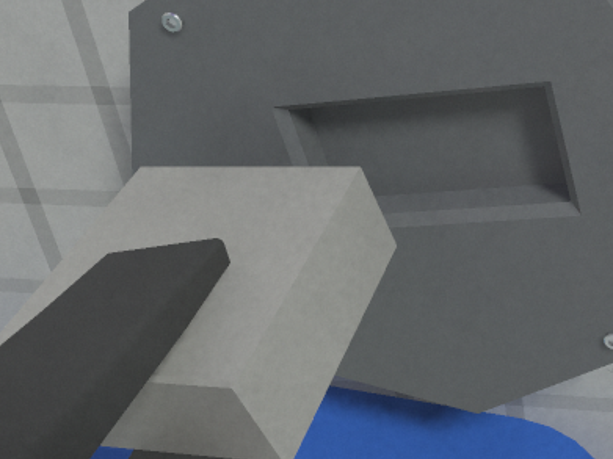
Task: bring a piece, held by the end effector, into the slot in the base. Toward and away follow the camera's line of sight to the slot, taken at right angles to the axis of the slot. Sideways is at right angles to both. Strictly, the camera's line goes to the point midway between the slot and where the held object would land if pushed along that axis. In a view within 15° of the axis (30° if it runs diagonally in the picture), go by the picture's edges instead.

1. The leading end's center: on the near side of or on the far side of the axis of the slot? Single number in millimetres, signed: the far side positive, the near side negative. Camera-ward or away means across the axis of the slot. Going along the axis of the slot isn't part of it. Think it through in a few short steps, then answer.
Leading end at [269, 203], slot at [426, 161]
Gap along the axis ≈ 12.4 mm
Pushed straight in, it lands at [298, 165]
Its miss has a component of 68.9 px to the far side
Scale that way ≈ 4.07 px/mm
Offset = 68.9 / 4.07 = 16.9 mm
Answer: 16.9

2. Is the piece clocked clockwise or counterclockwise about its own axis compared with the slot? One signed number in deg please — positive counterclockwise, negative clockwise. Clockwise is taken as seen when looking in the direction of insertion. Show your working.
Across its leading end, its midline runs from [169, 202] to [377, 204]
Matched to the slot, that would run from [170, 203] to [376, 203]
So it's rolled about 1° clockwise
Answer: -1

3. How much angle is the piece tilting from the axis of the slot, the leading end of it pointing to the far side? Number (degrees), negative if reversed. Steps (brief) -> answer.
If it were straight, the piece would be seen about 45° from end-on
It's seen about 56° from end-on
Its tail end leans 56 - 45 = 11° to the far side, so its leading end points to the near side
Answer: -11
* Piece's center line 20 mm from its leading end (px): [211, 291]
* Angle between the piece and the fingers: 20°
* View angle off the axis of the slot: 39°
